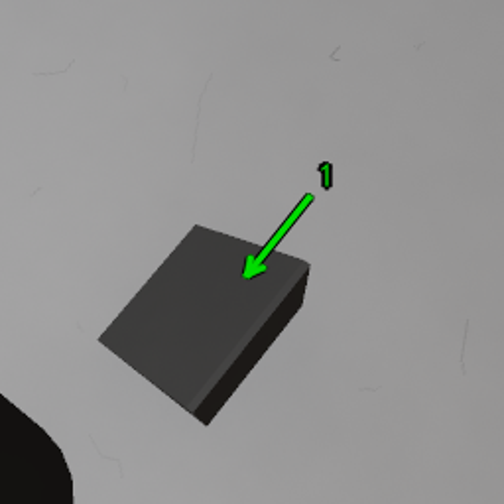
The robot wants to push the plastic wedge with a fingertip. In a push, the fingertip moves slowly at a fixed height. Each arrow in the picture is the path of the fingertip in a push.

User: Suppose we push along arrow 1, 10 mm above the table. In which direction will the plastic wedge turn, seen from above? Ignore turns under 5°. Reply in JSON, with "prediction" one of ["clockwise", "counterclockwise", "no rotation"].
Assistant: {"prediction": "no rotation"}
